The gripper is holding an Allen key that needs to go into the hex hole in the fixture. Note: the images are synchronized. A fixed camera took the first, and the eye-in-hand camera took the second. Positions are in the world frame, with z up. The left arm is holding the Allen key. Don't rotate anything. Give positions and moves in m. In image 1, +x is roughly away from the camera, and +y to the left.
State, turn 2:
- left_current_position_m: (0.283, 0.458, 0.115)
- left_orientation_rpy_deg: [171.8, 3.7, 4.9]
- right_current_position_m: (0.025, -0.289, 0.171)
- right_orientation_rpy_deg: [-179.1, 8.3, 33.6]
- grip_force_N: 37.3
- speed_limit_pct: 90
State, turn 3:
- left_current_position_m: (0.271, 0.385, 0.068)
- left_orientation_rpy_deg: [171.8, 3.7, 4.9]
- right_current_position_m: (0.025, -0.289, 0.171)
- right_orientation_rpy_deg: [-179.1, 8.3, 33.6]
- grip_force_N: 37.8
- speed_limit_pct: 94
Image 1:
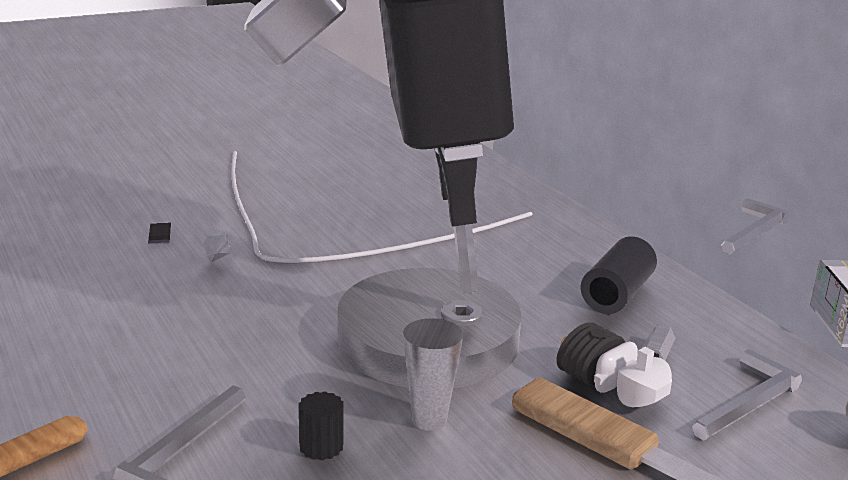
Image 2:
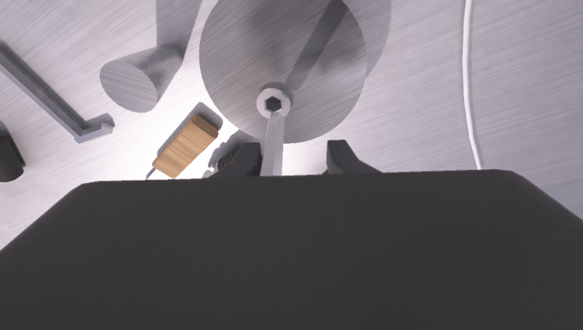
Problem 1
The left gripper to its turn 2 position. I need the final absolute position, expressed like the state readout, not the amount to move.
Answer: (0.283, 0.458, 0.115)

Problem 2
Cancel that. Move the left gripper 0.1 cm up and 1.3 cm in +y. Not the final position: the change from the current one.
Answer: (0.000, 0.013, 0.001)
